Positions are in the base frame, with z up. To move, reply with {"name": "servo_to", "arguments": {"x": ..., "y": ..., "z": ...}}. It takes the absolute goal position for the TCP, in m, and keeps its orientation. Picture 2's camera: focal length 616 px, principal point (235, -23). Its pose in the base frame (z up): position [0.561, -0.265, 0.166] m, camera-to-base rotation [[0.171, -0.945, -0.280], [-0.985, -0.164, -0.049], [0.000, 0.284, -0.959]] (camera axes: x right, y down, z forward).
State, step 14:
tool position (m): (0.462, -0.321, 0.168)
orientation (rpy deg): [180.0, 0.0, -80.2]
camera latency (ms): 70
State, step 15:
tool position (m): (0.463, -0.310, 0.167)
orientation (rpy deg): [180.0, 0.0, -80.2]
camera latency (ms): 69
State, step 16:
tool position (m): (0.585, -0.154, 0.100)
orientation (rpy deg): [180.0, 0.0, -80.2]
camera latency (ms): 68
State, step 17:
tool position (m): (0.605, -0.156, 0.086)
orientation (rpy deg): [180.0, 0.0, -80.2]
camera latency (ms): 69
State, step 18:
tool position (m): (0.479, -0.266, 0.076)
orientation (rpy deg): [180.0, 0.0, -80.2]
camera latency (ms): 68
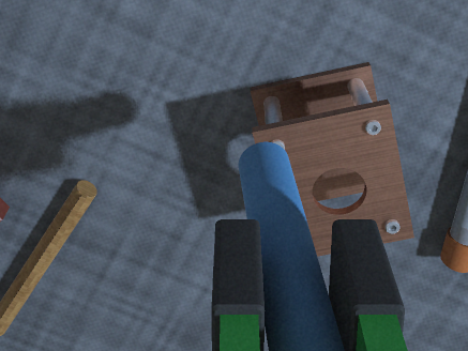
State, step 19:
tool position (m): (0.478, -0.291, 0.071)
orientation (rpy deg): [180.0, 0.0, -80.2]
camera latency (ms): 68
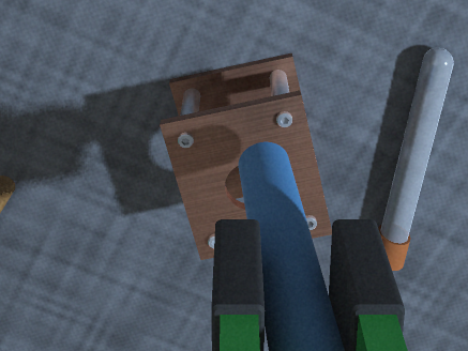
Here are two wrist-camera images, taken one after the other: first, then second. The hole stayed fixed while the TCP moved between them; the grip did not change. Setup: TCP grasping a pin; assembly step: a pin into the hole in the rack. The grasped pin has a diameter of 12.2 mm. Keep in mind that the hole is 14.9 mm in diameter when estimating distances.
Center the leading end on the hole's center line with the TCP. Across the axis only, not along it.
{"name": "servo_to", "arguments": {"x": 0.463, "y": -0.291, "z": 0.071}}

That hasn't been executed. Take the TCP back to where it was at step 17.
{"name": "servo_to", "arguments": {"x": 0.605, "y": -0.156, "z": 0.086}}

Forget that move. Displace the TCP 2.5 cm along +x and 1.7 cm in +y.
{"name": "servo_to", "arguments": {"x": 0.503, "y": -0.274, "z": 0.071}}
